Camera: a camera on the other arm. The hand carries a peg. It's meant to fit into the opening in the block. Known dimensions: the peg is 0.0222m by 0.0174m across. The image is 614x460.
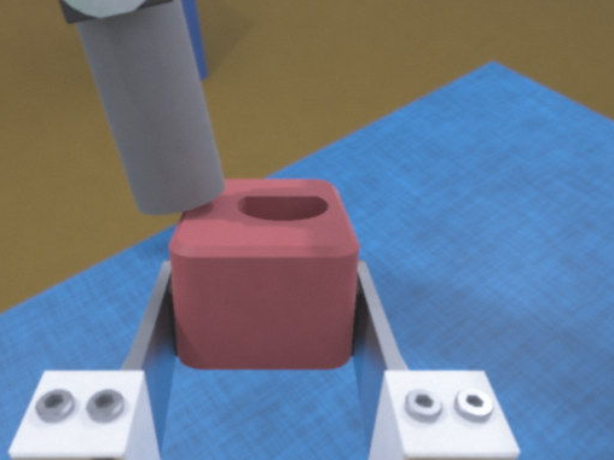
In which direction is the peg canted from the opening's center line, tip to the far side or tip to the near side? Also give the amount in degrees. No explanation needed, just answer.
3 degrees to the far side

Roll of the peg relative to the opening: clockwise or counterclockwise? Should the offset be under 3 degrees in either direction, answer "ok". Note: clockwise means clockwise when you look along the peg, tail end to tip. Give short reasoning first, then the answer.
Across its tip, its midline runs from [138, 203] to [225, 187]
Matched to the opening, that would run from [138, 203] to [225, 187]
So it's rolled about 0°
=> ok
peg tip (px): [181, 195]
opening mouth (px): [282, 204]
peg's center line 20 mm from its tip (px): [158, 114]
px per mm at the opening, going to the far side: 1.4
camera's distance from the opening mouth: 13.3 cm
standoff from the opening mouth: 2.4 mm
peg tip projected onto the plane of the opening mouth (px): [181, 204]
